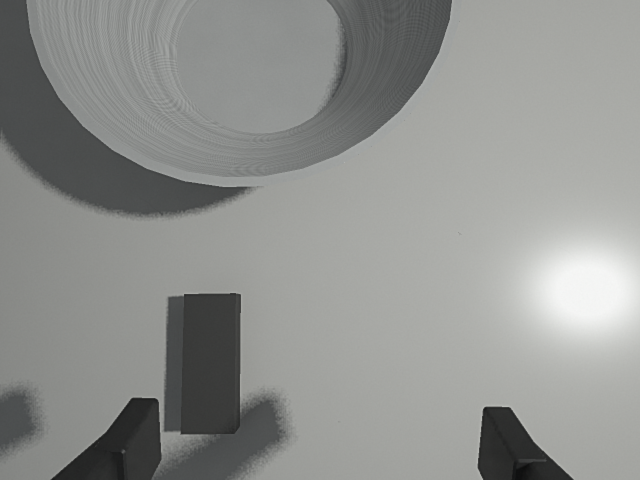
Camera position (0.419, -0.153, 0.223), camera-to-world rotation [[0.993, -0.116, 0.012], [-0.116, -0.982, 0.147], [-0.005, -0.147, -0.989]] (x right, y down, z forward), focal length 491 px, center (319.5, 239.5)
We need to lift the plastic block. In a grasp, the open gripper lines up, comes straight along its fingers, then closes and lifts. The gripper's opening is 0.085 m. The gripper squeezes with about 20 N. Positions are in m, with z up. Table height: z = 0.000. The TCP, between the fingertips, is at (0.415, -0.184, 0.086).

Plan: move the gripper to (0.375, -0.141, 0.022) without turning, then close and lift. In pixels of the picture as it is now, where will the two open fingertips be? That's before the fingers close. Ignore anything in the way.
(106, 295) and (315, 300)

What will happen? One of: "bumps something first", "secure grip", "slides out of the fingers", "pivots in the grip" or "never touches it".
never touches it
